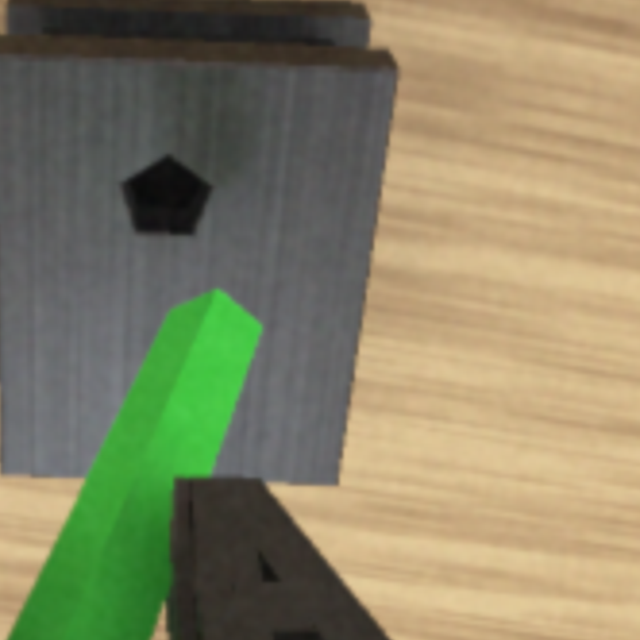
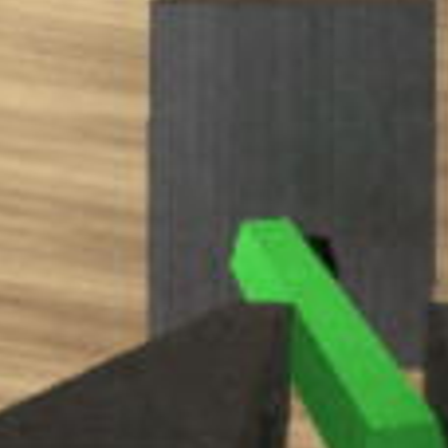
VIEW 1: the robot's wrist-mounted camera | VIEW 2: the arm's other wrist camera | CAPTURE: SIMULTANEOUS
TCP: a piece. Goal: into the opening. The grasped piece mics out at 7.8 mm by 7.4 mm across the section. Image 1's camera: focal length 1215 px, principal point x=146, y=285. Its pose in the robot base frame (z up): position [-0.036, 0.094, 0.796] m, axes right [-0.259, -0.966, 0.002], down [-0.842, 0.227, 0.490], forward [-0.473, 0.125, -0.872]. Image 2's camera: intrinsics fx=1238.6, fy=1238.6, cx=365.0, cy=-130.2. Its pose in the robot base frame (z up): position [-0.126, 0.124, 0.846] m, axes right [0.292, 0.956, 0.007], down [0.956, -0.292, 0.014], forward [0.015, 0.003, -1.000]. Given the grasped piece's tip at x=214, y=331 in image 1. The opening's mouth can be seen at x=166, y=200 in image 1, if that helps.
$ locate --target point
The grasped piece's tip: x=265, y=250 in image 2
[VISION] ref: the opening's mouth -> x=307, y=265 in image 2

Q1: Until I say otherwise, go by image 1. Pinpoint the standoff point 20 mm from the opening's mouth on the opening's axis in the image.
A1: x=170, y=316

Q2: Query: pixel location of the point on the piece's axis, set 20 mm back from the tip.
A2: x=152, y=479

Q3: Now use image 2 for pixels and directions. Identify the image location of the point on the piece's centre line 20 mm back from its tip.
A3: x=306, y=314

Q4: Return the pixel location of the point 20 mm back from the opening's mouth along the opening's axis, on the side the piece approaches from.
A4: x=299, y=330

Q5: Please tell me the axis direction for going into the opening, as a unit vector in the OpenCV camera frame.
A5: [-0.01, -0.01, 1.00]

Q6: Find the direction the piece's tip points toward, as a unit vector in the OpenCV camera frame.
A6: [-0.27, -0.01, 0.96]

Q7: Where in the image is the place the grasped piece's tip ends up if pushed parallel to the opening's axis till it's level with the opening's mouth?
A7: x=273, y=217

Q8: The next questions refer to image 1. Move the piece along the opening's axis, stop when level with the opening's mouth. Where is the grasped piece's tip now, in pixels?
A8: x=207, y=260

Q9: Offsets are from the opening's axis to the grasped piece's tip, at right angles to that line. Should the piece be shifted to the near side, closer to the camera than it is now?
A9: Yes

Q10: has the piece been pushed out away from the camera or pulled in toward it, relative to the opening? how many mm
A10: pushed out away from the camera, 6.3 mm
